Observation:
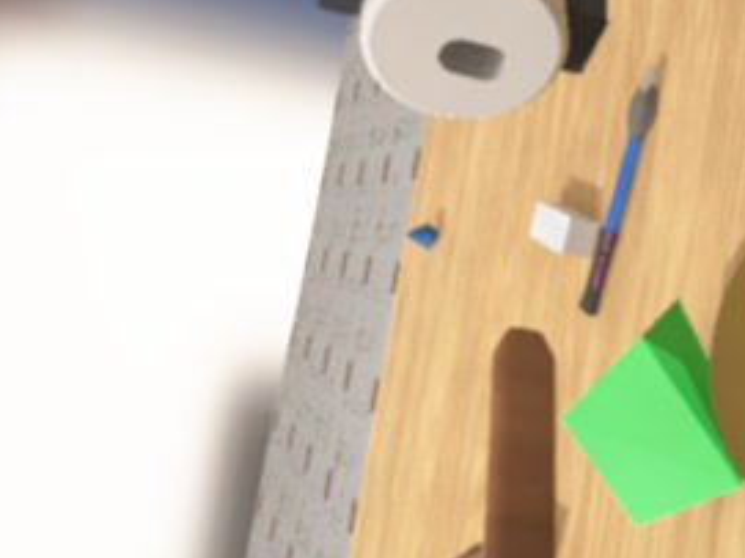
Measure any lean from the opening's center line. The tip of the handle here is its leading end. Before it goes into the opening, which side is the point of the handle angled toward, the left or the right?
It's angled toward the right.
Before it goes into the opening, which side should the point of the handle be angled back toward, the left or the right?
It should be angled back toward the left.
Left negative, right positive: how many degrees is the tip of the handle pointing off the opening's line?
3°
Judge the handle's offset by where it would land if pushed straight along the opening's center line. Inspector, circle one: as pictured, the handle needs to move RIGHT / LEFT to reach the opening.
Left
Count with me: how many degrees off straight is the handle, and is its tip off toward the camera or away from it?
7 degrees, toward the camera.
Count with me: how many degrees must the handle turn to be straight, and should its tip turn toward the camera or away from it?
7 degrees, away from the camera.
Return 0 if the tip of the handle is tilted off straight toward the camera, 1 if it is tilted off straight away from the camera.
0
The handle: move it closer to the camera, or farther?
Closer
